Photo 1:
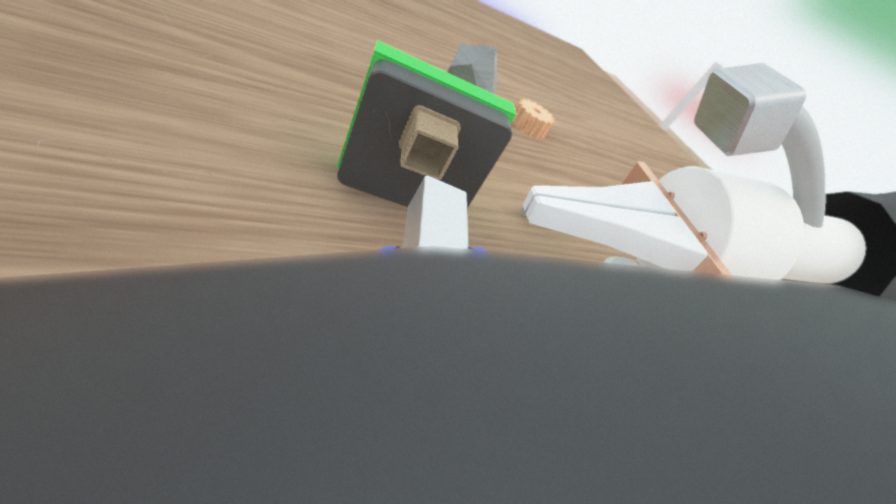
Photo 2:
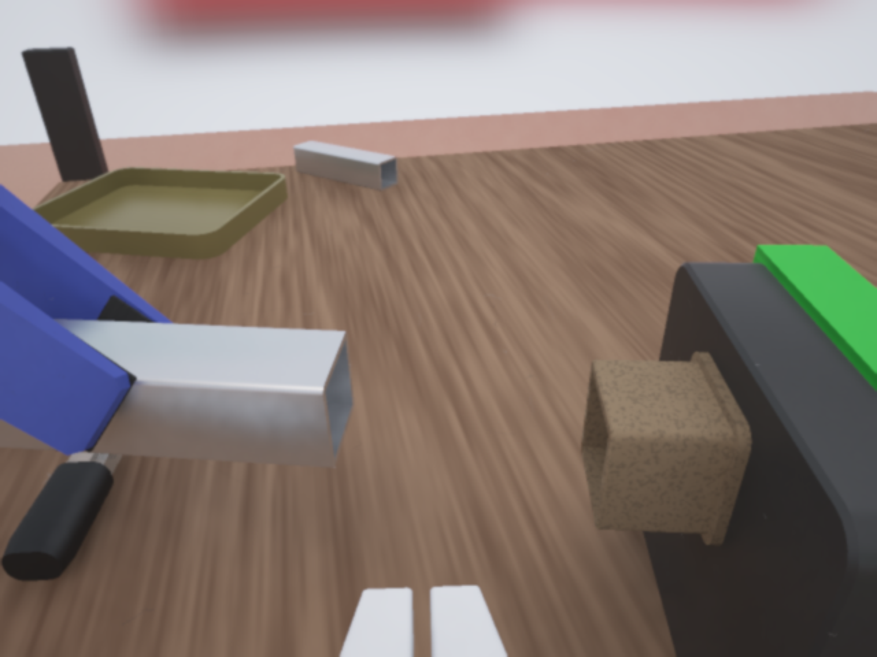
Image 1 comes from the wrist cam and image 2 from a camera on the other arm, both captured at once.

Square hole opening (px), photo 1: (428, 156)
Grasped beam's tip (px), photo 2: (340, 398)
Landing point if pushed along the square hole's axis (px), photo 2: (599, 405)

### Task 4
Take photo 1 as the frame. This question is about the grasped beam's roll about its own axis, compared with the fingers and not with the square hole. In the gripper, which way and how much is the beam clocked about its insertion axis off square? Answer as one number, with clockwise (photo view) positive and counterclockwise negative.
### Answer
25°

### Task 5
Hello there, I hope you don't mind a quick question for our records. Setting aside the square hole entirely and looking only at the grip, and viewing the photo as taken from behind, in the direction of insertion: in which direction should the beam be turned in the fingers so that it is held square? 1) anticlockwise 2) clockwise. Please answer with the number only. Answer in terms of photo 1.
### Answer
1
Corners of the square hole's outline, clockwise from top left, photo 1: (418, 133), (454, 147), (438, 177), (403, 164)

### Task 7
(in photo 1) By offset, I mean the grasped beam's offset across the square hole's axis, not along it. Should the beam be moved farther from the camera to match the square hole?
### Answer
Yes
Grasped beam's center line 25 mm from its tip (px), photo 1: (434, 238)
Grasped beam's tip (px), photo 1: (436, 201)
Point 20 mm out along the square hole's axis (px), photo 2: (494, 438)
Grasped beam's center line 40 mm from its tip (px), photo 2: (146, 388)

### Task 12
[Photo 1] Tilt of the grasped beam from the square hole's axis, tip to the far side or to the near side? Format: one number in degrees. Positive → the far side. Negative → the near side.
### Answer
1

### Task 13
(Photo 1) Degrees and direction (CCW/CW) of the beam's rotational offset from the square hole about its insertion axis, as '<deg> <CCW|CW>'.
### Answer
2 CW

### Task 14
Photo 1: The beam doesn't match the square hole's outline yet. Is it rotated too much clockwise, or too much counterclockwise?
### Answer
It's rotated too much clockwise.
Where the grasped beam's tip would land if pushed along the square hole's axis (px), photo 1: (437, 142)

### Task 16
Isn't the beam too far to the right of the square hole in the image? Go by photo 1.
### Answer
Yes

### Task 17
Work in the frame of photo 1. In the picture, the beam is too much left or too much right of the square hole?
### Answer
Too much right
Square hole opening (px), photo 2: (593, 441)
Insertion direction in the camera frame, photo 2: [1.00, 0.02, -0.06]
